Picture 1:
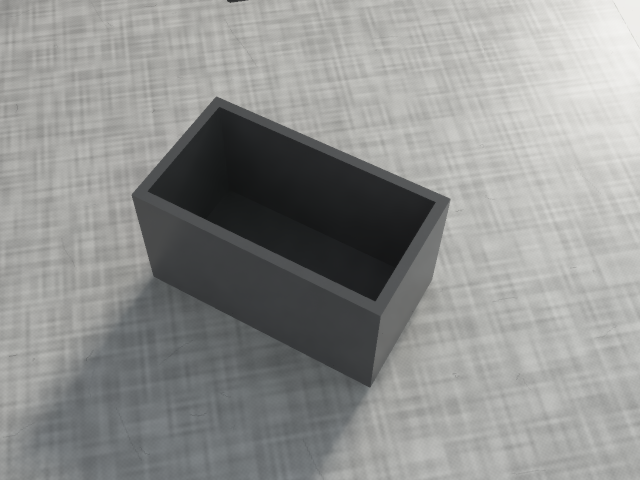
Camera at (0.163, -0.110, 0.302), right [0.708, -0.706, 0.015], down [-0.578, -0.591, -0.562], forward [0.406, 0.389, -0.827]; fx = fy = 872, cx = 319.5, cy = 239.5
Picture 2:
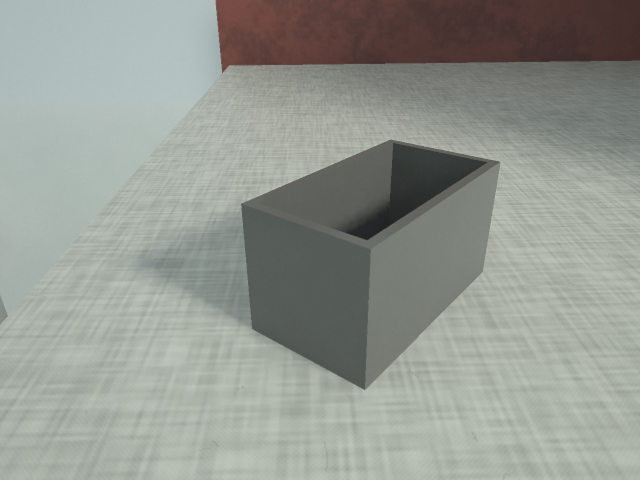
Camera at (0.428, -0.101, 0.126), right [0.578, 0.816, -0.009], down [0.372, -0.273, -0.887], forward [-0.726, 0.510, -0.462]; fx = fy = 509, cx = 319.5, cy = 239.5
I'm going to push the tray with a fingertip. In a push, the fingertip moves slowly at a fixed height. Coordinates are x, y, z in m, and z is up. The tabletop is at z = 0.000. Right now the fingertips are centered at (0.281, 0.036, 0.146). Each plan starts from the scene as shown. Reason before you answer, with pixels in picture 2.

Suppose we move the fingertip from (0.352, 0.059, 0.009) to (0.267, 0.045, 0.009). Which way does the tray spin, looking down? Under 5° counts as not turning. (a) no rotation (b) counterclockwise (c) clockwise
Center of mass: (379, 252)
Path: (554, 323) to (375, 247)
Looking along the push, its line passes 0.022 m right of the center of mass.
Pushing on the right turns it counterclockwise.
Answer: b

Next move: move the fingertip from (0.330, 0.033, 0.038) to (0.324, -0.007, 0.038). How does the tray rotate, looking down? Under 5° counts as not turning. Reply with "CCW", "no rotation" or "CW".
Center of mass: (379, 252)
Path: (470, 253) to (373, 283)
Looking along the push, its line passes 0.038 m left of the center of mass.
Pushing on the left turns it clockwise.
Answer: CW

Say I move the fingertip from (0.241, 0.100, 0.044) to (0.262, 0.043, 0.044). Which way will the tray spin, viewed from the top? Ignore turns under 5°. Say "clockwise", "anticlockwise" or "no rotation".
Center of mass: (379, 252)
Path: (424, 143) to (369, 176)
Looking along the push, its line passes 0.020 m right of the center of mass.
Pushing on the right turns it counterclockwise.
Answer: anticlockwise

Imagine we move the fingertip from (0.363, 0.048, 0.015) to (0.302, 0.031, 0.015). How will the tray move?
Center of mass: (379, 252)
Path: (569, 338) to (406, 277)
Looking along the push, its line passes 0.001 m right of the center of mass.
That leaves almost no lever to turn it.
Answer: It slides along with almost no turn.
